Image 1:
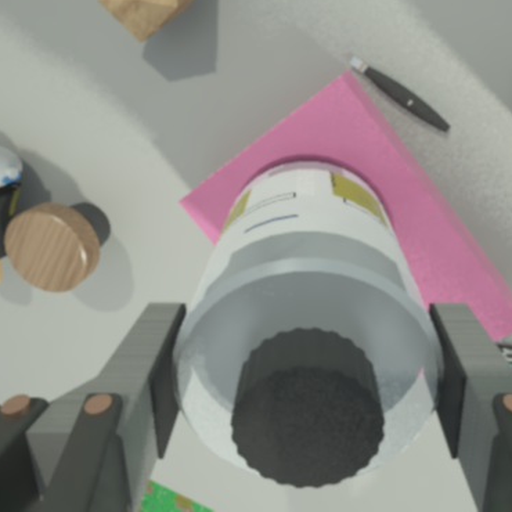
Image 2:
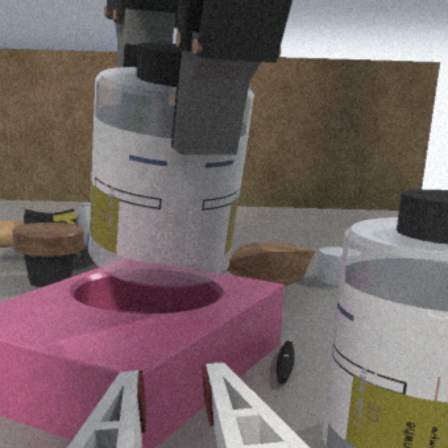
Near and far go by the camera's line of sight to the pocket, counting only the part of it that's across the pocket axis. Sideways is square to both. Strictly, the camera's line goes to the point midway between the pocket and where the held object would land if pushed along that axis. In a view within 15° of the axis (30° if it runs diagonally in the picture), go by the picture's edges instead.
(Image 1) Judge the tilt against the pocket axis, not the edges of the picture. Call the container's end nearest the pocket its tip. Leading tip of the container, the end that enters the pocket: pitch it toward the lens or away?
Toward the lens
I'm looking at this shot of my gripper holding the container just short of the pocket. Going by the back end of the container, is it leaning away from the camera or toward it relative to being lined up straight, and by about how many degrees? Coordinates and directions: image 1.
Toward the camera, 4°
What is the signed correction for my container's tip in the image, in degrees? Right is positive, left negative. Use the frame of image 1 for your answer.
10°
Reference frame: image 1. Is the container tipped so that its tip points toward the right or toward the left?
Its tip points toward the left.
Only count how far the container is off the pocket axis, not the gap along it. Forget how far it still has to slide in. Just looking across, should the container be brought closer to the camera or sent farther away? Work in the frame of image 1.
farther away
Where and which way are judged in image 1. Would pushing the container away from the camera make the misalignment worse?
No
